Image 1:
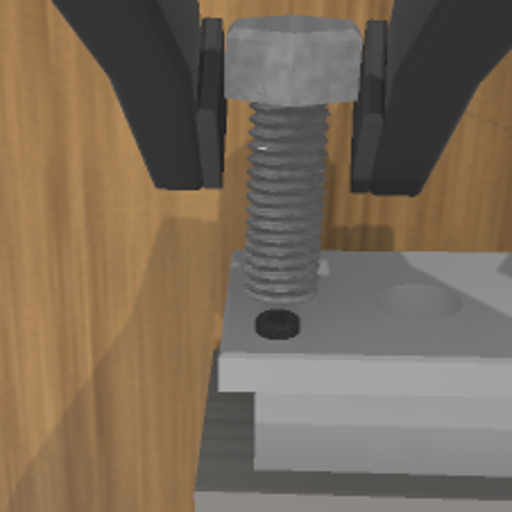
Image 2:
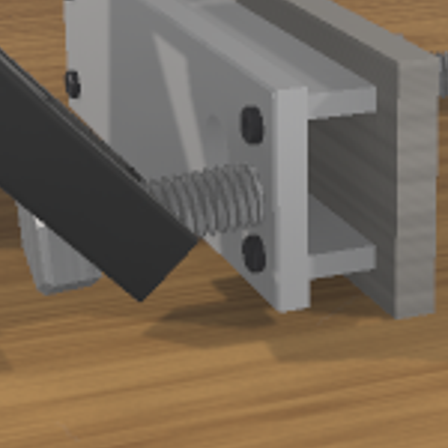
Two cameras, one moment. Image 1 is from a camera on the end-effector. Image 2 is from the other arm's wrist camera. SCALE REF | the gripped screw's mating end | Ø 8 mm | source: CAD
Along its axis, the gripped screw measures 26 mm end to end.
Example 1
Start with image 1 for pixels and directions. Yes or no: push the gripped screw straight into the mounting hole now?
No. Swing the gripped screw's tail end 4° toward the camera, pivoting on its tip. Move the gripped screw 14.2 mm right. Then guide it straight in.

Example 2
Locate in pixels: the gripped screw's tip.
(280, 291)

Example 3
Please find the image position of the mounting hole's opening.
(419, 301)

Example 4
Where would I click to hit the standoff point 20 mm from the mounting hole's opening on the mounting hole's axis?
(438, 104)

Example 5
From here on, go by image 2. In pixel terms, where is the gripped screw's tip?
(254, 193)

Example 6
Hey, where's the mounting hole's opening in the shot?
(216, 150)

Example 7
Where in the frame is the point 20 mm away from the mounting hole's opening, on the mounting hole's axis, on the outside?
(56, 170)

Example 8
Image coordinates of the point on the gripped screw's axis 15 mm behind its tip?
(129, 218)

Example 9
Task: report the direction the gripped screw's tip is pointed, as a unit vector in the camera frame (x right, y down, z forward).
[0.91, -0.19, 0.36]

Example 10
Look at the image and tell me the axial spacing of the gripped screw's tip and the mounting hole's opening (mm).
0.4

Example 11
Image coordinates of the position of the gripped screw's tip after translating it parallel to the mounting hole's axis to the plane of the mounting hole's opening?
(257, 192)

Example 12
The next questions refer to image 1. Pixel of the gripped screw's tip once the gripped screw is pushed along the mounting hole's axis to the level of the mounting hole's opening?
(280, 295)

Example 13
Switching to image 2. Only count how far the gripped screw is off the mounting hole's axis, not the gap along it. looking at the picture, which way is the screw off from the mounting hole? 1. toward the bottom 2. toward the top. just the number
1

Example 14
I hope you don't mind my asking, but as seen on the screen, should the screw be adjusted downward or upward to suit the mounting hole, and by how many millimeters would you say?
Upward, 5.7 mm
